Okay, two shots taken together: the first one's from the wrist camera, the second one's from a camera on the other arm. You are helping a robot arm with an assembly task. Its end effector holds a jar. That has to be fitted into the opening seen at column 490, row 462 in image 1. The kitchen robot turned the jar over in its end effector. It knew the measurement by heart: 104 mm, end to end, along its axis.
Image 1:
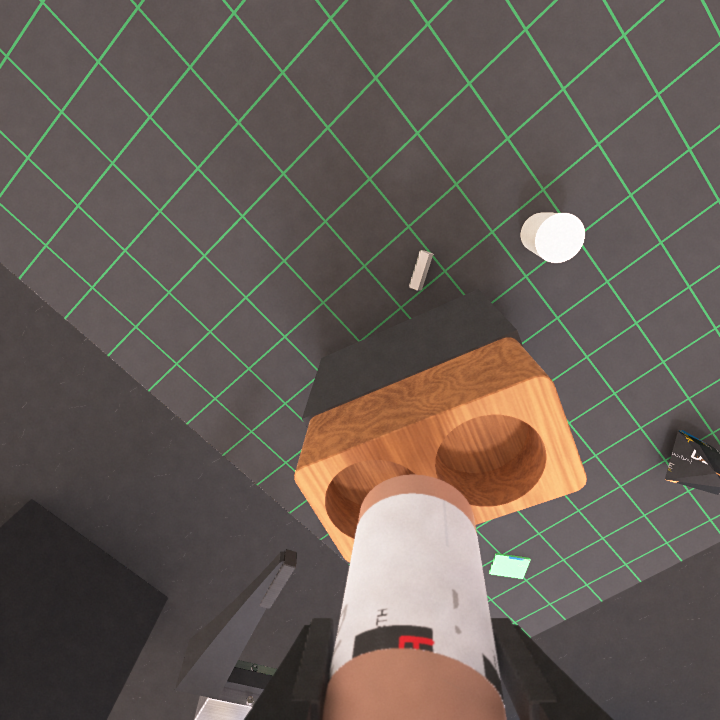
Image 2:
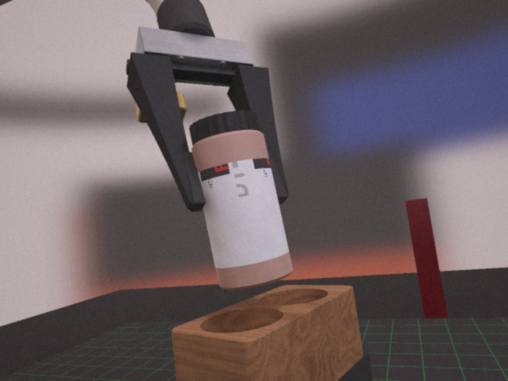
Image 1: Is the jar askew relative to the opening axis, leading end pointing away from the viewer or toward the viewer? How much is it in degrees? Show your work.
If it were straight, the jar would be seen about 42° from end-on
It's seen about 41° from end-on
Its tail end leans 42 - 41 = 1° toward the viewer, so its leading end points away from the viewer
Final answer: 1° away

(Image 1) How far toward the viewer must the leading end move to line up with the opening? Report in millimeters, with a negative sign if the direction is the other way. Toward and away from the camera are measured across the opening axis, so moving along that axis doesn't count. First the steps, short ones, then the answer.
Image 1: leading end at (416, 518), opening at (490, 462)
Image 2: leading end at (256, 279), opening at (293, 296)
Let g be the gap along the axis, d the offset away from image 1's camera, and s the offset to the right in image 1
s ≈ -37.0 mm
In image 1 it looks 11.9 mm out along the axis: 0.61 g + 0.79 d + 0.12 s = 11.9
In image 2 it looks 12.7 mm out along the axis: 0.98 g - 0.14 d + 0.15 s = 12.7
Solving: g = 19.4 mm, d = 5.7 mm
Final answer: 5.7

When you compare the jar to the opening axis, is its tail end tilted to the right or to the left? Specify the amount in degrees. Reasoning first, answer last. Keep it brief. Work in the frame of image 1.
Leading end at (416, 518)
50 mm back along its center line: (414, 628)
If it were straight, that would be at (428, 630)
The difference has a component of 13.4 px to the left
At about 3.11 px/mm, that's 13.4 / 3.11 = 4.3 mm
Its tail end leans asin(4.3 / 50) = 5° that way, so its leading end points to the right
Final answer: 5° left
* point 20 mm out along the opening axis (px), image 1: (501, 491)
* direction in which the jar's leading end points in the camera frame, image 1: [0.13, -0.37, 0.92]
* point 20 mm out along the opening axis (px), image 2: (289, 267)
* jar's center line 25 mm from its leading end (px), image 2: (248, 240)
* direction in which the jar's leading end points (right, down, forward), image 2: [0.21, 0.98, -0.06]
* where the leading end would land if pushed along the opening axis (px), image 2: (260, 310)
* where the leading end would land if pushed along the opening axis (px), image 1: (412, 489)

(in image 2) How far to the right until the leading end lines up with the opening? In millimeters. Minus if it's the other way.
23.1

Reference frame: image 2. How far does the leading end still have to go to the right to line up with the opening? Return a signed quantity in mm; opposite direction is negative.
23.1
